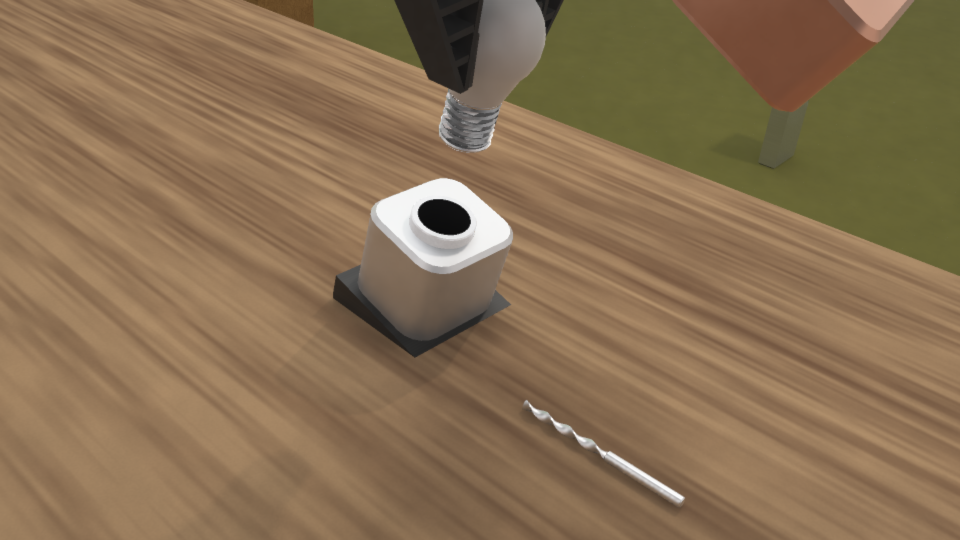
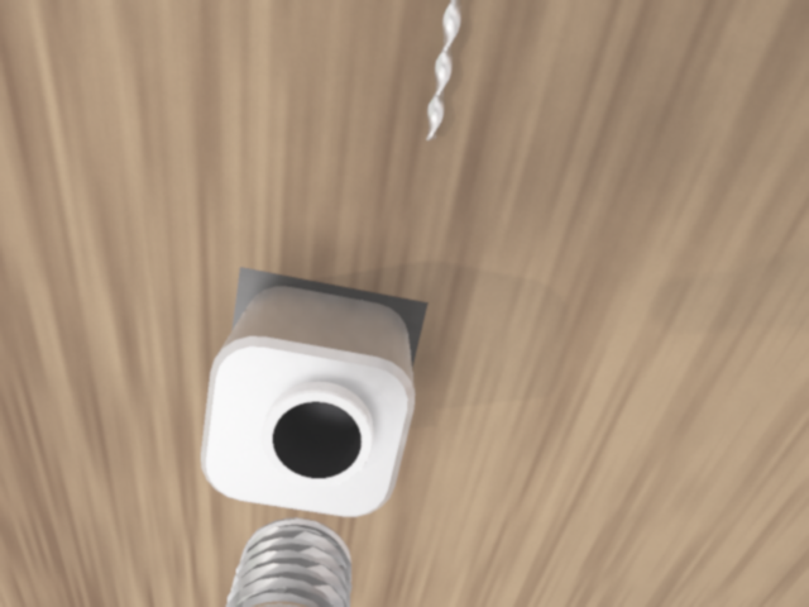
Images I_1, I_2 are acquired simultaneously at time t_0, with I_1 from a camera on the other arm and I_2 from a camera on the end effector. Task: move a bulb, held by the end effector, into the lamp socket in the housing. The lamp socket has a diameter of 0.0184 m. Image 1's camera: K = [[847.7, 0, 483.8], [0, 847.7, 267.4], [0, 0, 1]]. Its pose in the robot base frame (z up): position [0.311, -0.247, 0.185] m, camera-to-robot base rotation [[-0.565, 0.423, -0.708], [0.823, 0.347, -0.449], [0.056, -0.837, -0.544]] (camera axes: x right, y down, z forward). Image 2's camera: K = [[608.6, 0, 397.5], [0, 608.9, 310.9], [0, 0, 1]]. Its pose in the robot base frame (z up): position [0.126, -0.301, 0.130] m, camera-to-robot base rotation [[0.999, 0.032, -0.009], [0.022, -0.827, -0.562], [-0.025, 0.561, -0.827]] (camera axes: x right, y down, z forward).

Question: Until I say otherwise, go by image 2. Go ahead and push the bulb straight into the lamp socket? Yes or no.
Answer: Yes. It's lined up and straight, so guide it straight in.
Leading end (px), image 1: [464, 137]
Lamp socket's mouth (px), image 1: [444, 216]
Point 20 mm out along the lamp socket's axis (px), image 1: [456, 170]
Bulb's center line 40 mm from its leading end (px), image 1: [494, 21]
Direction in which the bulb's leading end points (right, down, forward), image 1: [-0.23, 0.70, 0.67]
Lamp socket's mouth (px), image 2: [317, 441]
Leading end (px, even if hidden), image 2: [297, 559]
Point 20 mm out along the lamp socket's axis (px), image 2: [305, 503]
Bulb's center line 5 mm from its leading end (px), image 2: [293, 584]
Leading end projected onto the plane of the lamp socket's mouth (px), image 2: [318, 443]
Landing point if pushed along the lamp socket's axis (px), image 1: [442, 216]
